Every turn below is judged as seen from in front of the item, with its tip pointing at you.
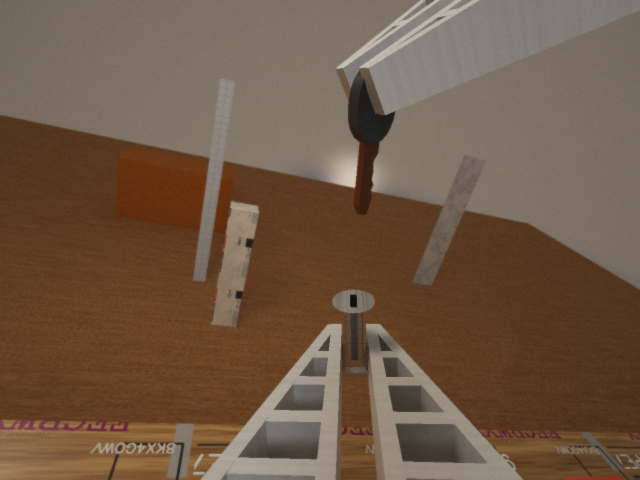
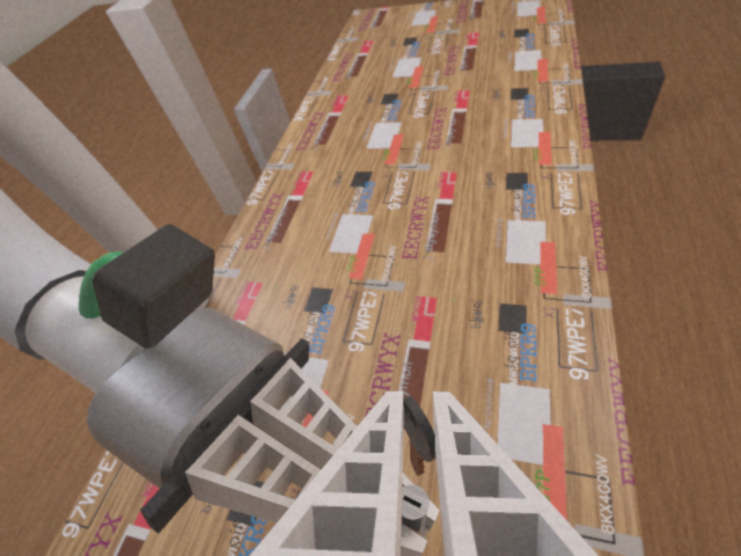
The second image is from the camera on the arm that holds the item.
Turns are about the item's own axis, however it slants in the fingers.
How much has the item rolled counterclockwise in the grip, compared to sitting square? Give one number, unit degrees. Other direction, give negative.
-30.1
